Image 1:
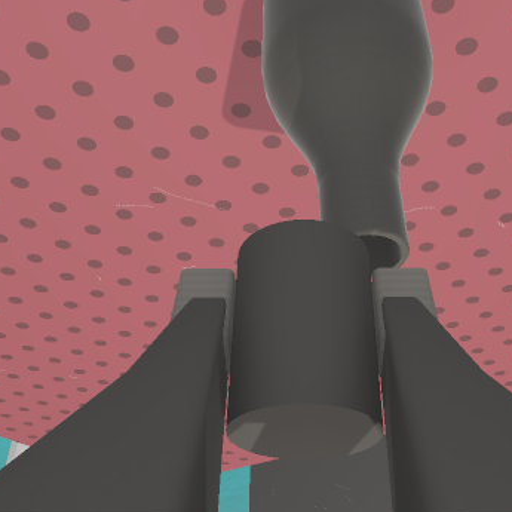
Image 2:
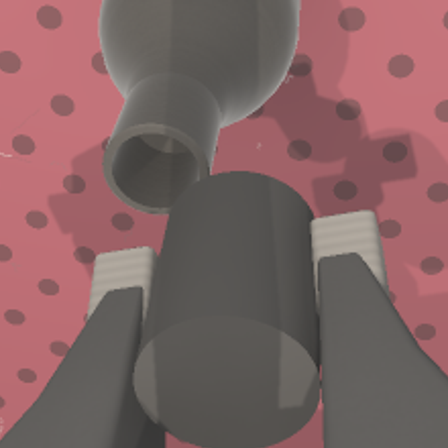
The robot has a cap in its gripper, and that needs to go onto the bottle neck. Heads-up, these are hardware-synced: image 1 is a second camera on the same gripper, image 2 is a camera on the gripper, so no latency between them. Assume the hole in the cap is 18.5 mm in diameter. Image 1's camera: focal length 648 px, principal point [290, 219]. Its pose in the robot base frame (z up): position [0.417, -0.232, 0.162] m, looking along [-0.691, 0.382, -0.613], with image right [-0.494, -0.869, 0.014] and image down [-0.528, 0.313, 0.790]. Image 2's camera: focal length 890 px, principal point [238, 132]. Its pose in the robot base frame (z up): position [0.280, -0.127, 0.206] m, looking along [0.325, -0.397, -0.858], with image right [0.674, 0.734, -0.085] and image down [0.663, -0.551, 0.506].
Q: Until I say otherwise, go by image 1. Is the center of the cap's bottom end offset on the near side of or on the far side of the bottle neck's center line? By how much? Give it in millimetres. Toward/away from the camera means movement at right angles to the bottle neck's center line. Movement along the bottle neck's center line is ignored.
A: Near side, 10 mm
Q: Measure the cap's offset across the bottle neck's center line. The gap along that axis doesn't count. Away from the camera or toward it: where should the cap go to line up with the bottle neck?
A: Away from it
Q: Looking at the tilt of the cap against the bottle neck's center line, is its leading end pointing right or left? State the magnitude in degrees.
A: Right, 1 deg
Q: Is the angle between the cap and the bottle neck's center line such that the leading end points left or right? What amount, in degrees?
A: Right, 1 deg
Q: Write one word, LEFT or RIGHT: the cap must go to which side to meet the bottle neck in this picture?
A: RIGHT
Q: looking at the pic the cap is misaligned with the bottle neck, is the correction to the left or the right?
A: to the right
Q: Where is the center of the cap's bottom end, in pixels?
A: [303, 258]
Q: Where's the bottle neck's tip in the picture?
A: [365, 256]
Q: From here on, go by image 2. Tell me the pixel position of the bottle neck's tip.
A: [155, 171]
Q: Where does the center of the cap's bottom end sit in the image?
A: [242, 233]
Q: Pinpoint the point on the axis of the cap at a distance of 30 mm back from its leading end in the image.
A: [227, 380]
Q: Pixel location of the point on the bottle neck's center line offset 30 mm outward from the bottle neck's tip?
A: [116, 300]
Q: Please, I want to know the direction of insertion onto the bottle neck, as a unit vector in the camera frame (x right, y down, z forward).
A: [0.08, -0.51, 0.86]
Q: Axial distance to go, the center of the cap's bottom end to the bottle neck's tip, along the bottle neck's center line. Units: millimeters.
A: 7 mm
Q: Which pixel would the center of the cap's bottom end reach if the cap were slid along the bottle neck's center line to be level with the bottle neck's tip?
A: [245, 208]
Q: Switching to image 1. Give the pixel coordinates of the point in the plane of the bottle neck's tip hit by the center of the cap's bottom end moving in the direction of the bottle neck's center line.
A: [302, 228]
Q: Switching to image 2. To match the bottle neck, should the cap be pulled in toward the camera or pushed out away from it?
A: Pulled in
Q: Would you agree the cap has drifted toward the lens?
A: No
